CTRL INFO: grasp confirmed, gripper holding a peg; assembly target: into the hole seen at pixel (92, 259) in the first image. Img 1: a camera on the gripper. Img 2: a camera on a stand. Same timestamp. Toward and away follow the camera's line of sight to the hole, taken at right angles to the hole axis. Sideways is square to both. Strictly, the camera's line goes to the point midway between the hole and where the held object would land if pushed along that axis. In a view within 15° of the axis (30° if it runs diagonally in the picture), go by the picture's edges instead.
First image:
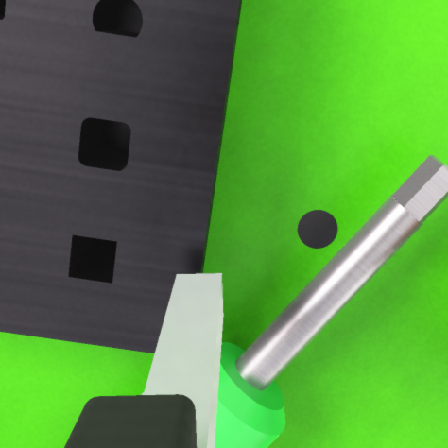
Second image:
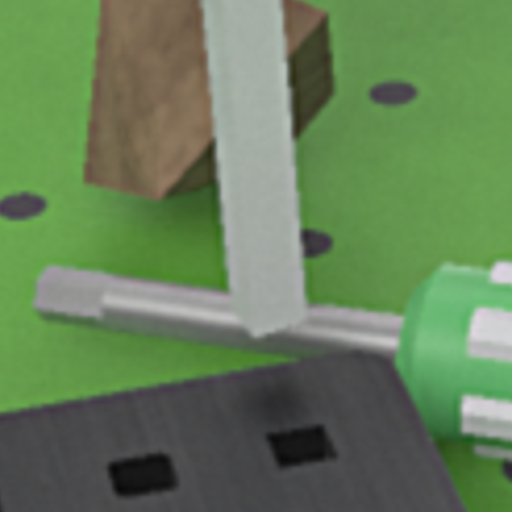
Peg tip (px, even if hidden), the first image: x=200, y=294
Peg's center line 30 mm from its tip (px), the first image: x=185, y=388
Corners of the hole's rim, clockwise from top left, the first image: x=72, y=234, x=117, y=241, x=112, y=283, x=68, y=276
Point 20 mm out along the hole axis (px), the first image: x=60, y=307
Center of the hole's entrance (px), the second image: x=301, y=446
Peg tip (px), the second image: x=269, y=319
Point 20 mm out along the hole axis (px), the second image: x=293, y=306
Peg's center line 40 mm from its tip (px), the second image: x=244, y=31
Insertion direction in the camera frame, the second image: [0.06, 0.82, 0.57]
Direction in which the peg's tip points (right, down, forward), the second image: [0.08, 0.82, 0.56]
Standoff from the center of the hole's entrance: 0.63 cm
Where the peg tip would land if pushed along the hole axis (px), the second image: x=272, y=361
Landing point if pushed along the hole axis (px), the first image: x=203, y=279
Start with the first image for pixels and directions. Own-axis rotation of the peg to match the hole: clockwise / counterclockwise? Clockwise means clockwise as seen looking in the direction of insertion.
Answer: Clockwise
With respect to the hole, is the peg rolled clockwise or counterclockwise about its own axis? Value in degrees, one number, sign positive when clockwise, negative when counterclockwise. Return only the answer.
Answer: -10
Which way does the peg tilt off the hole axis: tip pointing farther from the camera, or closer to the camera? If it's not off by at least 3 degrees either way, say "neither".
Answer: neither
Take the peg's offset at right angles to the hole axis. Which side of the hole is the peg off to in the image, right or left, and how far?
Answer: Right, 18.0 mm
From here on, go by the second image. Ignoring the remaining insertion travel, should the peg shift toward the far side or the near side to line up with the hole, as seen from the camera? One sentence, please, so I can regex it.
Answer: It should shift toward the near side.
